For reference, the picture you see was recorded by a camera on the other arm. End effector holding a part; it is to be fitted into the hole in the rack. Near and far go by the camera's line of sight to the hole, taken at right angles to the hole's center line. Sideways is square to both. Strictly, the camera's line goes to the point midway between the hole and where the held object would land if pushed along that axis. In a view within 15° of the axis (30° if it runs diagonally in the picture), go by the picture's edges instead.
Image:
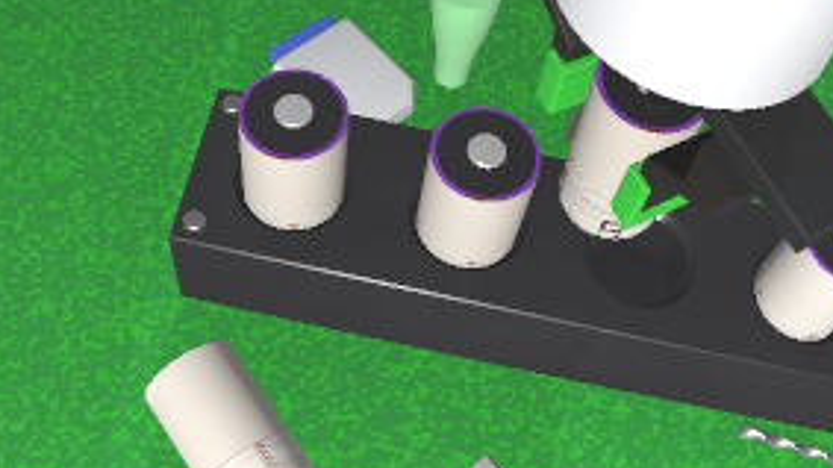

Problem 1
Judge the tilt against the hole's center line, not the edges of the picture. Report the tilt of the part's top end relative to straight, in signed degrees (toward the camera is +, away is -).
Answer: +2°

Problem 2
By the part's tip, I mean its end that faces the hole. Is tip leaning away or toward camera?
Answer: away

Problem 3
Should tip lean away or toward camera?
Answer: toward

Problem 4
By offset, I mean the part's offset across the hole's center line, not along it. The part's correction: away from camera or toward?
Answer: Toward the camera.

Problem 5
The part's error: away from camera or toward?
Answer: Away from the camera.

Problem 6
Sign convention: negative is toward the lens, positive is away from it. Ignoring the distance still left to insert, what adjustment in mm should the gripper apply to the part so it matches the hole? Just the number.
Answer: -5.2

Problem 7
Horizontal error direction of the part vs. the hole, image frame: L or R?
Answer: L

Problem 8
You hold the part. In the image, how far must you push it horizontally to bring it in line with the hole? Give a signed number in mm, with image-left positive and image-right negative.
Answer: -14.5 mm
